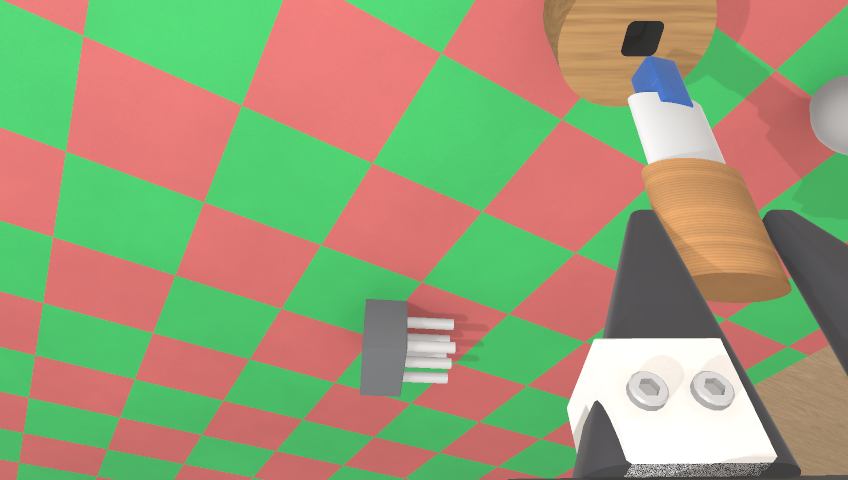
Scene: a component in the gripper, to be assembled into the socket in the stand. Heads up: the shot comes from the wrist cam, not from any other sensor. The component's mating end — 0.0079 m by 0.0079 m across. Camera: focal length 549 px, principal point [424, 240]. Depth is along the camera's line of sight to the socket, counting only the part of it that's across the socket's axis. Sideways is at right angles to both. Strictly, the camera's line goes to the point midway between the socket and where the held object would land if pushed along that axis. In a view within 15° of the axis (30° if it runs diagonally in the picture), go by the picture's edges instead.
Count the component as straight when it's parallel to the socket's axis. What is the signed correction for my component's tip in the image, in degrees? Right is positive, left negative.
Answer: -8°

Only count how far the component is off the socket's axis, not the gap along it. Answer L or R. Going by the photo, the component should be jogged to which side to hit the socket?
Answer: R

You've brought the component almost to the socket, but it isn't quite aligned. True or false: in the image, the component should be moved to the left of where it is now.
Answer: False

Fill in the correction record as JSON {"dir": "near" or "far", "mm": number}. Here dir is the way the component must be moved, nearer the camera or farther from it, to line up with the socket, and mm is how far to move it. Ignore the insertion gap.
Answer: {"dir": "near", "mm": 1.5}

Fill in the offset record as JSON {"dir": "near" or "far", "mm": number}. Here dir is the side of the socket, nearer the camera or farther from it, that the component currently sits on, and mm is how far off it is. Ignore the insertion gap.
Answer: {"dir": "far", "mm": 1.5}

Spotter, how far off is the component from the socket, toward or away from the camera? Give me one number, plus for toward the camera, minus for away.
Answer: -1.5 mm

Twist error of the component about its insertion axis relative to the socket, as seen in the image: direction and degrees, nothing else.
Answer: clockwise 13°

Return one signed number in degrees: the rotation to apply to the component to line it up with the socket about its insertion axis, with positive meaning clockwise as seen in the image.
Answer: -13

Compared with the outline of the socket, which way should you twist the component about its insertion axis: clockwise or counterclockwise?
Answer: Twist it counterclockwise.

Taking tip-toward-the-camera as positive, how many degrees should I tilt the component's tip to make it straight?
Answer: -9 degrees

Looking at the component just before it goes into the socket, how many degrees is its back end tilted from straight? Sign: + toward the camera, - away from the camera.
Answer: -9°

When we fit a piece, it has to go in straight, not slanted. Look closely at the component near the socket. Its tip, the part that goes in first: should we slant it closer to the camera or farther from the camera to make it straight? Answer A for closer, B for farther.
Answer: B

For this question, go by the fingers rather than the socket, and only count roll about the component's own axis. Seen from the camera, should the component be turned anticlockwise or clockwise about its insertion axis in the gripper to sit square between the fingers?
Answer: Anticlockwise

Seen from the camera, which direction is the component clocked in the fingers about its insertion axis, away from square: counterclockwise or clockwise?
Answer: clockwise

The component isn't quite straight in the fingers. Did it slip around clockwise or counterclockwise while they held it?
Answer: It slipped around clockwise, 13 degrees.
